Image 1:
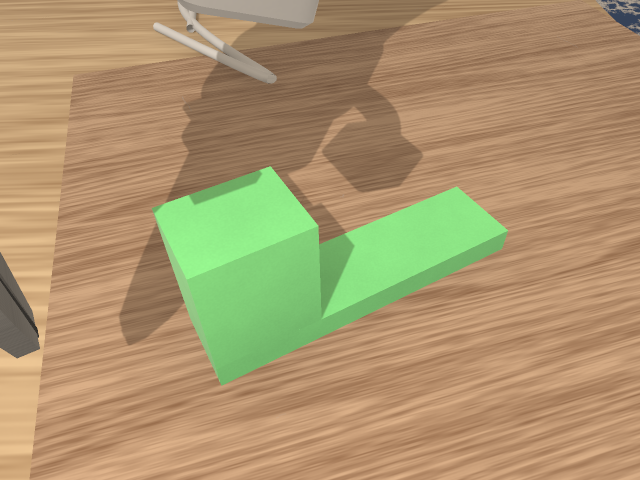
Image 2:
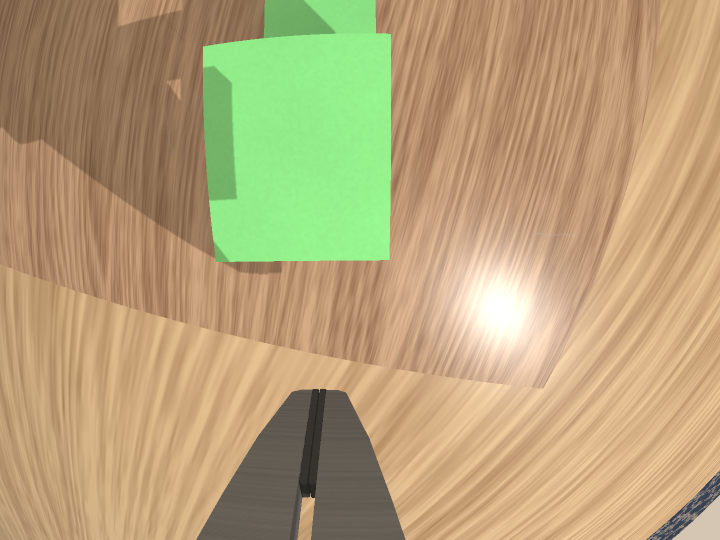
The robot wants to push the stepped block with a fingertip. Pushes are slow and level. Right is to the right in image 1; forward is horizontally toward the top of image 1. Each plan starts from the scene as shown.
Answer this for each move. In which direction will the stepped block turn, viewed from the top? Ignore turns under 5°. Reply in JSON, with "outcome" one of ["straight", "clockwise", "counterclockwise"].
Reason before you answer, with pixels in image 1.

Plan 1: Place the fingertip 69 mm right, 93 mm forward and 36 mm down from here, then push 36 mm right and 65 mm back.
Center of mass: (296, 270)
Path: (298, 203) to (393, 322)
Looking along the push, its line passes 24 mm left of the center of mass.
Pushing on the left turns it clockwise.
Answer: {"outcome": "clockwise"}

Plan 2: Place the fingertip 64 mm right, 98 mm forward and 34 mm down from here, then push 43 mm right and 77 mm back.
Center of mass: (296, 270)
Path: (288, 192) to (402, 335)
Looking along the push, its line passes 23 mm left of the center of mass.
Pushing on the left turns it clockwise.
Answer: {"outcome": "clockwise"}

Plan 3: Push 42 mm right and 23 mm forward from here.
Center of mass: (296, 270)
Path: (27, 337) to (194, 270)
The line of the push goes through the center of mass.
That leaves almost no lever to turn it.
Answer: {"outcome": "straight"}

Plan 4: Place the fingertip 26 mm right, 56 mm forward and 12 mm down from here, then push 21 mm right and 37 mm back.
Center of mass: (296, 270)
Path: (173, 225) to (216, 307)
Looking along the push, its line passes 31 mm right of the center of mass.
Pushing on the right turns it counterclockwise.
Answer: {"outcome": "counterclockwise"}

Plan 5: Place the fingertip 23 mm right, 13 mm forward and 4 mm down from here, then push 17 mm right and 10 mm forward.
Center of mass: (296, 270)
Path: (128, 306) to (192, 279)
Looking along the push, its line passes 1 mm left of the center of mass.
That leaves almost no lever to turn it.
Answer: {"outcome": "straight"}

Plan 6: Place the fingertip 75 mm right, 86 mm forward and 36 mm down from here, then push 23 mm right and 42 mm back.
Center of mass: (296, 270)
Path: (312, 214) to (372, 288)
Looking along the push, its line passes 27 mm left of the center of mass.
Pushing on the left turns it clockwise.
Answer: {"outcome": "clockwise"}
